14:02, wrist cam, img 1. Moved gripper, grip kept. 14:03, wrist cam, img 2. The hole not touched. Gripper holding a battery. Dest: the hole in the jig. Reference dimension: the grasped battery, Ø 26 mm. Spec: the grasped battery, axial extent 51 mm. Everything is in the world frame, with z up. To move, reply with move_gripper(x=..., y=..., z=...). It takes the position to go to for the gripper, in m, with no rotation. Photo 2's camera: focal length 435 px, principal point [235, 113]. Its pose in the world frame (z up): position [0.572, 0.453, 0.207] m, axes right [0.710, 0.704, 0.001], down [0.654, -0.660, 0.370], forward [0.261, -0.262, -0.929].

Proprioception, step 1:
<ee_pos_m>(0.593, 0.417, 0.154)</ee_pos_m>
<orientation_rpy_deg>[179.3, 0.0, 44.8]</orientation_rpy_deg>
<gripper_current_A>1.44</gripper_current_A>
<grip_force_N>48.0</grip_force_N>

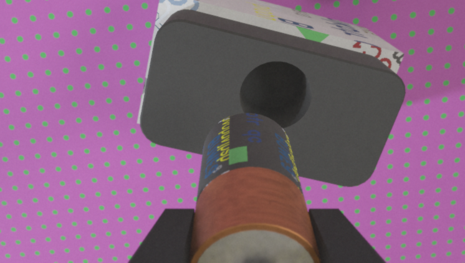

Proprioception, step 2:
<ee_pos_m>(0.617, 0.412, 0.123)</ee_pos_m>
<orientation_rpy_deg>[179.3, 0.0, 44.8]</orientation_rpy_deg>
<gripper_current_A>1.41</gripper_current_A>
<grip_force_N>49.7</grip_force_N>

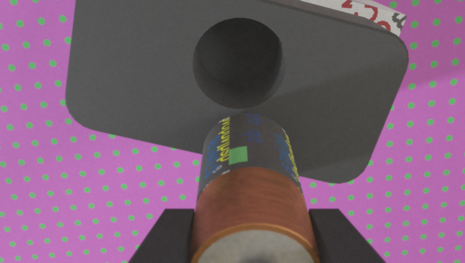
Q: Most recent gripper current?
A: 1.41 A

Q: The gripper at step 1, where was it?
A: (0.593, 0.417, 0.154)

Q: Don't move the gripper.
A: move_gripper(x=0.617, y=0.412, z=0.123)
